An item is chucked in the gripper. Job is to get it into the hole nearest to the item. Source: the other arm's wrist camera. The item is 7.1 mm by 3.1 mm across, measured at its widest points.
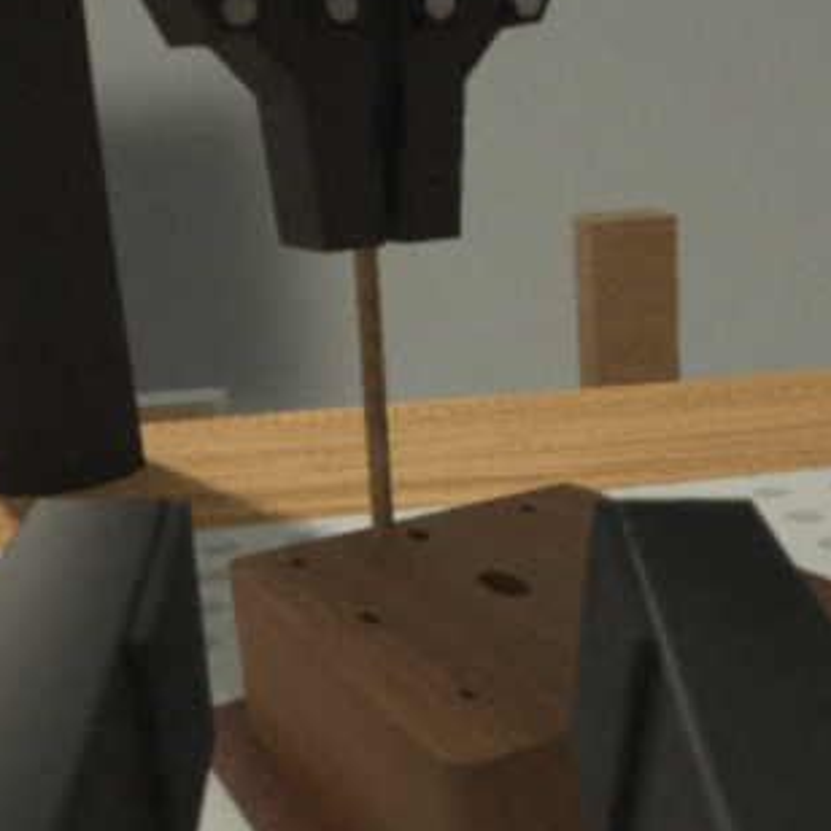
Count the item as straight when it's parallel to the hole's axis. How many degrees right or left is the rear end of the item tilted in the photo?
2° right.
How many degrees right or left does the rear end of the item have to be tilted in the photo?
2° left.
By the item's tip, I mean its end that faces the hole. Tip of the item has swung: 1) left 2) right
1
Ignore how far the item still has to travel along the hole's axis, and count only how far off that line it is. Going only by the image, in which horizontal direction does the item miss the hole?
Leftward
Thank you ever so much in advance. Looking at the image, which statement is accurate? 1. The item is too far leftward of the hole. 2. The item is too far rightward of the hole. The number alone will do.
1
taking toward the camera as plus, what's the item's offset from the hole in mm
+2.4 mm
